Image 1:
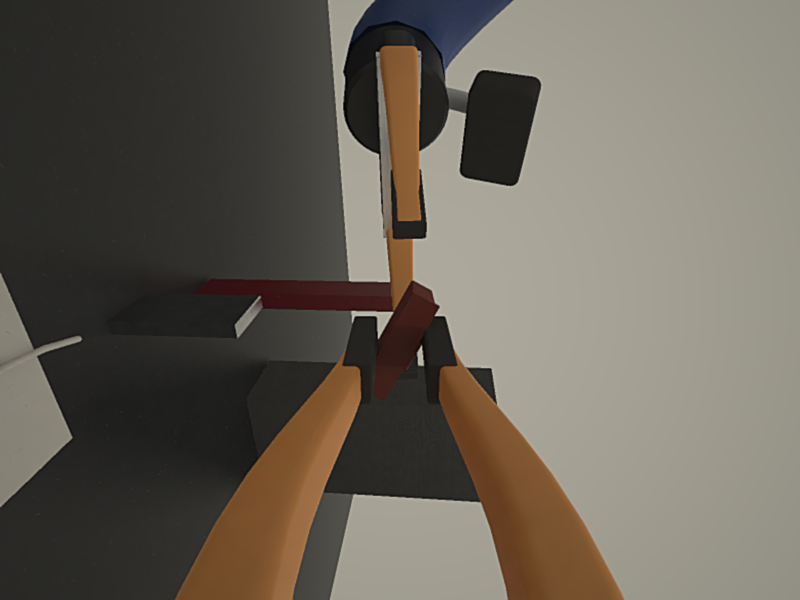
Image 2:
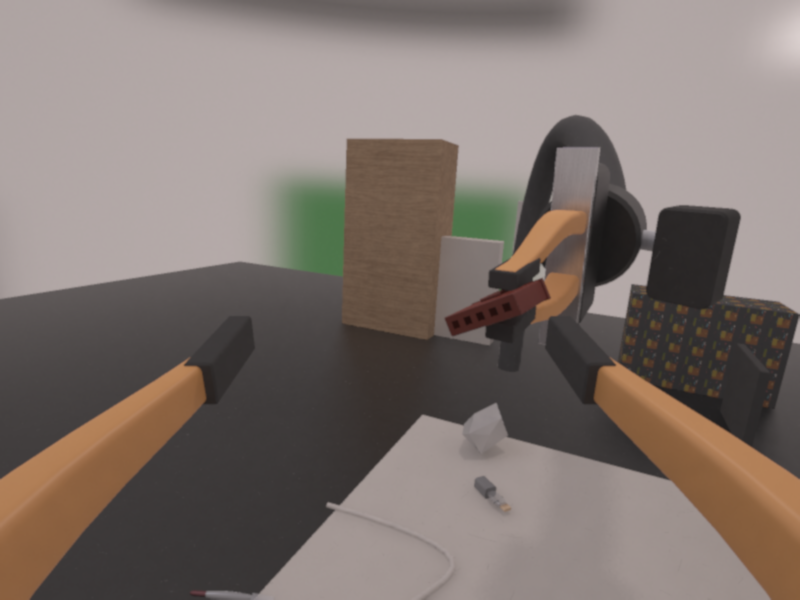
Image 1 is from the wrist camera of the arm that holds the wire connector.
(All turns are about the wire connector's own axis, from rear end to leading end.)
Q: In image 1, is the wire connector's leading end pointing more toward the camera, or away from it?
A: Away
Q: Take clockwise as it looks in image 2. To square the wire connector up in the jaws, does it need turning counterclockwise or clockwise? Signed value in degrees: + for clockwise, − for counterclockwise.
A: +29
